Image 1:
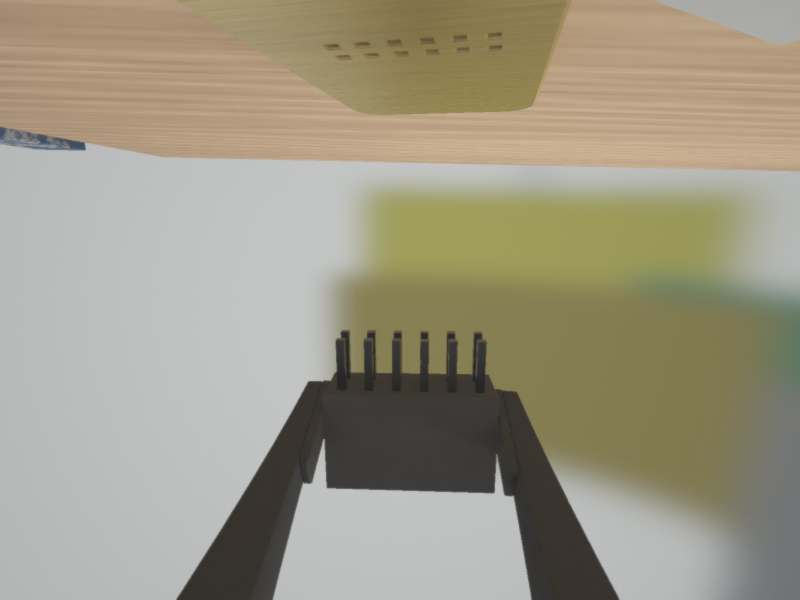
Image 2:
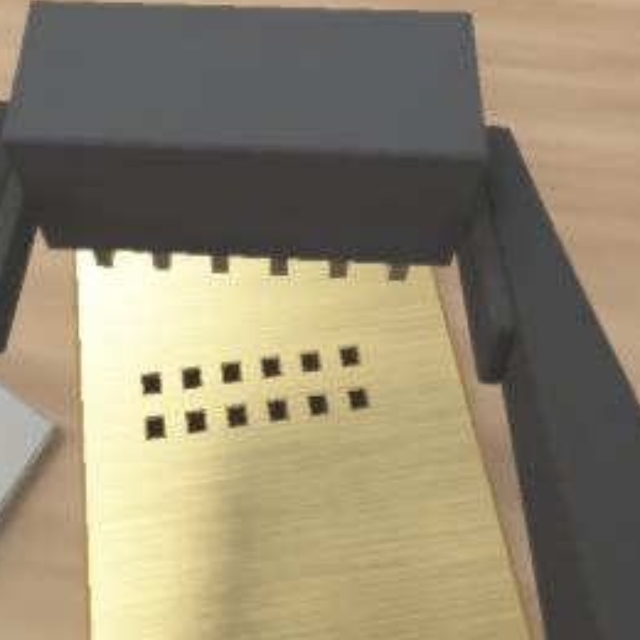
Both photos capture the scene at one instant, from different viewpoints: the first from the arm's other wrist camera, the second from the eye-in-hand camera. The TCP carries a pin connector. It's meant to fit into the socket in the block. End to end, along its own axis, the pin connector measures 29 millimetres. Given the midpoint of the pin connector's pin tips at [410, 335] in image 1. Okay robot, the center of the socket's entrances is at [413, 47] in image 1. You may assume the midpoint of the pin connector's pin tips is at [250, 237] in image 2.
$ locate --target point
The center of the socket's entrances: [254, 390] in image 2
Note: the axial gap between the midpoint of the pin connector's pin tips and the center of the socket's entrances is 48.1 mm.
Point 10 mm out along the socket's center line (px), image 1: [411, 115]
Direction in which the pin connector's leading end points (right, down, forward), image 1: [0.00, -0.98, -0.21]
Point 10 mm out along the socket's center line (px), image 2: [255, 366]
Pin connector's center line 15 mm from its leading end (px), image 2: [248, 162]
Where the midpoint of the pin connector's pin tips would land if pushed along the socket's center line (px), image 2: [247, 392]
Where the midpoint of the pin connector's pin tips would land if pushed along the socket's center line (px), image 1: [418, 47]

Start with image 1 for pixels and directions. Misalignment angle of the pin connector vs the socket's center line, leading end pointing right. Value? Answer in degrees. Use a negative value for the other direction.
-1

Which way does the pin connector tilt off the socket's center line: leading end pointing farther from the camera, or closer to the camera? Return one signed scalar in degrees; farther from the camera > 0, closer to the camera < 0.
1

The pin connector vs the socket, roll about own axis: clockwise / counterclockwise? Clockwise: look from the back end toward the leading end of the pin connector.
Clockwise

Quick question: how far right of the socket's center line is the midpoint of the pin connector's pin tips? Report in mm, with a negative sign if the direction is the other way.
0.9

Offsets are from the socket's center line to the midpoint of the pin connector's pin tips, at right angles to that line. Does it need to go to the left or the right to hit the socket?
left

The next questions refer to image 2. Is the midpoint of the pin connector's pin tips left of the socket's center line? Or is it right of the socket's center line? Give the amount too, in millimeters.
0.9 mm left

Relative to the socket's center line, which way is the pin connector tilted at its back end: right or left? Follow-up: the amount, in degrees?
1° left
